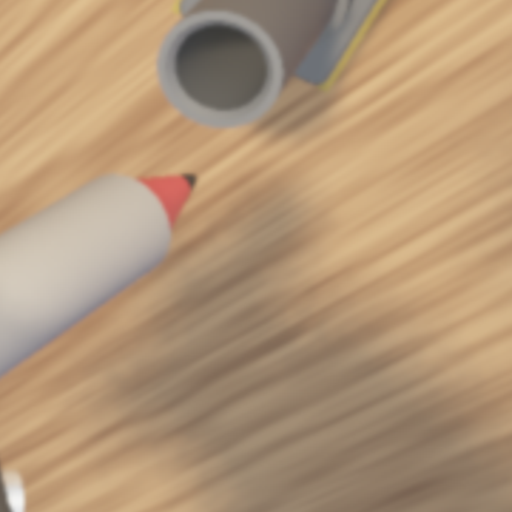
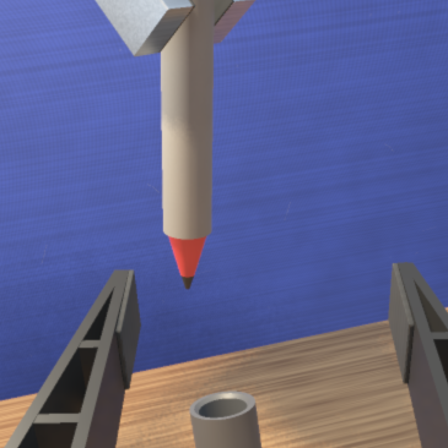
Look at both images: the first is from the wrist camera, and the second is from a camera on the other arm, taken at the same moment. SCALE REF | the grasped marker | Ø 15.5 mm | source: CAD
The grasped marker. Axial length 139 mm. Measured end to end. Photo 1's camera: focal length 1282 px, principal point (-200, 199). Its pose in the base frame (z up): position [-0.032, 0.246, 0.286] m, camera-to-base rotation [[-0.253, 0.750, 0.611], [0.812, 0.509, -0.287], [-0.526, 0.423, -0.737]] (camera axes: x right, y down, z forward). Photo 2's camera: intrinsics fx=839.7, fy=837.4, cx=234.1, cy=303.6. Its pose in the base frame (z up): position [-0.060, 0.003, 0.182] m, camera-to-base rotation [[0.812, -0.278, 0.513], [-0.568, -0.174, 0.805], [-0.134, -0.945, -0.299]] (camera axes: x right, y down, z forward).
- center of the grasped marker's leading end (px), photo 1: (193, 178)
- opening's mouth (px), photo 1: (217, 70)
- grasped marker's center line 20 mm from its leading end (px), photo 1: (124, 223)
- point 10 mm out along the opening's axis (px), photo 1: (201, 90)
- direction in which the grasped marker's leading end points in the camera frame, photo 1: [0.70, -0.34, 0.63]
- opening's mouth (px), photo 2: (222, 405)
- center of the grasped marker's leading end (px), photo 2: (187, 288)
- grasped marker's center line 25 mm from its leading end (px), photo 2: (187, 217)
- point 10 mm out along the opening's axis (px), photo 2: (218, 378)
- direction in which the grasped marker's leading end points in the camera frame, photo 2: [-0.02, 0.90, 0.44]
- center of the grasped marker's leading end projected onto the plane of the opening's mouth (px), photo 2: (205, 400)
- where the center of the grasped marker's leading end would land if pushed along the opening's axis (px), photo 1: (262, 83)

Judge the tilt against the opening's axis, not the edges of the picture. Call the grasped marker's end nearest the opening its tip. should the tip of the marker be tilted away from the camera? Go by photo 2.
no

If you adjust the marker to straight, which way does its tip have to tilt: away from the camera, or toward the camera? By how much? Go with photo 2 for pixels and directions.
Toward the camera, 9 degrees

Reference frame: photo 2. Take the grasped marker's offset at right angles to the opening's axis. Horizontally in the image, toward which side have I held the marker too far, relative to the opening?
The left.

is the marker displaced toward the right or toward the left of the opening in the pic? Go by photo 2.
toward the left

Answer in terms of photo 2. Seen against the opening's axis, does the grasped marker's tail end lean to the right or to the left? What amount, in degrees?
8° right

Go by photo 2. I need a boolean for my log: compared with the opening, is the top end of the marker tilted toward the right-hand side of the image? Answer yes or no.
yes

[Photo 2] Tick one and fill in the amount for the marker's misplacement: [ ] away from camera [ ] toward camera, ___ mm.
Away from camera, 5.9 mm

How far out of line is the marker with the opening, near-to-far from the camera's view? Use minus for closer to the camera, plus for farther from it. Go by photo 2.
+5.9 mm

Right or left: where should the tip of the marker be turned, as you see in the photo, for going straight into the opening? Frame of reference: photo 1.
left
